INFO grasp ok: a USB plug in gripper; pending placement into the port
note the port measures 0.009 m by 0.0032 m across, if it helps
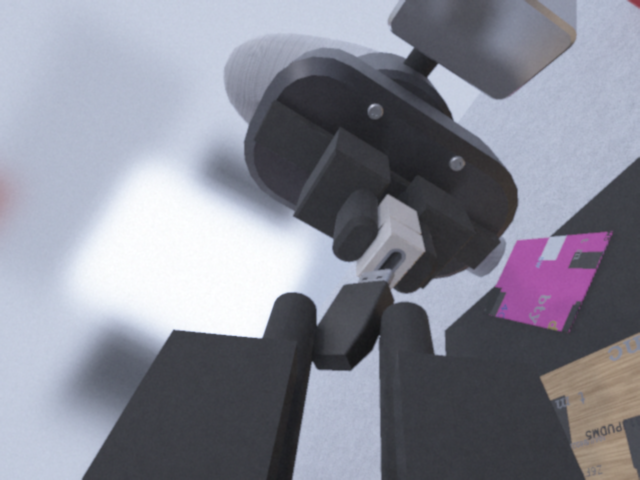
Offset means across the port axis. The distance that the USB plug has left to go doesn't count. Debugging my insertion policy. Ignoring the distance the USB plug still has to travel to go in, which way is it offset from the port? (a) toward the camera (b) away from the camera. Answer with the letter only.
a

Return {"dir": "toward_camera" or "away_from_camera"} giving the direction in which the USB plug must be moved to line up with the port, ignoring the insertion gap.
{"dir": "away_from_camera"}

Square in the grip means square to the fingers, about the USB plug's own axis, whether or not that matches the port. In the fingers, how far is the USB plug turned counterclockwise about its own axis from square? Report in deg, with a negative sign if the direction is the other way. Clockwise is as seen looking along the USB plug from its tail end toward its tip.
25

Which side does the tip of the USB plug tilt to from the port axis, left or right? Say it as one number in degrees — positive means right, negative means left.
18

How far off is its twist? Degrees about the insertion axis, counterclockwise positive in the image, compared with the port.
-36

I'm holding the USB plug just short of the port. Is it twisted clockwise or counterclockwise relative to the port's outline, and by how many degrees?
Clockwise, 36 degrees.

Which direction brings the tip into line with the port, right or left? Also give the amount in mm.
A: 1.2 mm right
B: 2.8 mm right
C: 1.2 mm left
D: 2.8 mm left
B

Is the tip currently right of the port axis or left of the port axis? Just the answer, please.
left
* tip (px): (378, 274)
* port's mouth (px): (389, 264)
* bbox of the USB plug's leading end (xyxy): [362, 268, 395, 280]
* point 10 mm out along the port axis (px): (391, 288)
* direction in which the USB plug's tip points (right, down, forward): [0.41, -0.49, 0.77]
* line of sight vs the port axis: 34°
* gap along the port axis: 8.4 mm
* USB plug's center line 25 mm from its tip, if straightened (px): (380, 353)
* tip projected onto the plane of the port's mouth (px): (377, 255)
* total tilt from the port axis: 18°
